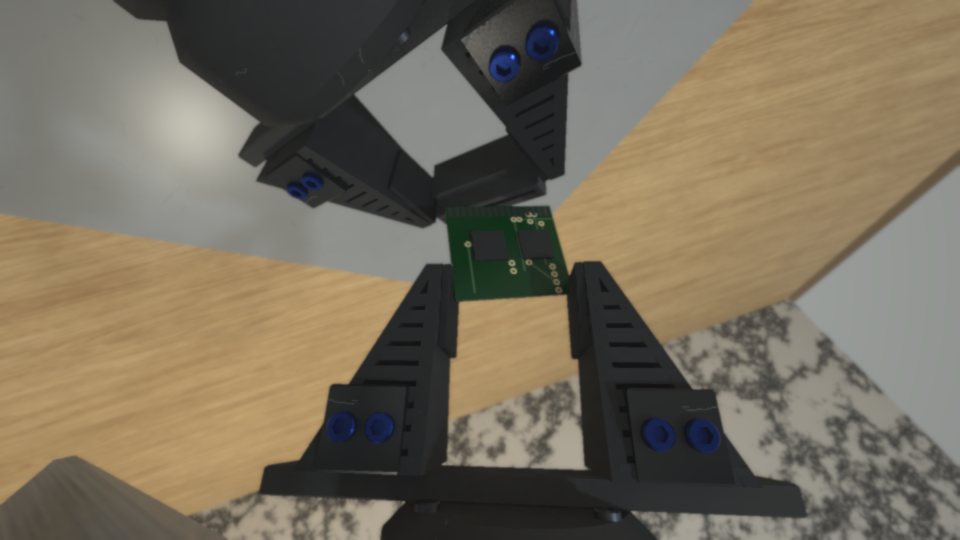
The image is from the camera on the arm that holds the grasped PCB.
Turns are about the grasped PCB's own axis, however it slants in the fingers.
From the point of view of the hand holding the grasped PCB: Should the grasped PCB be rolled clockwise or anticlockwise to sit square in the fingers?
Anticlockwise
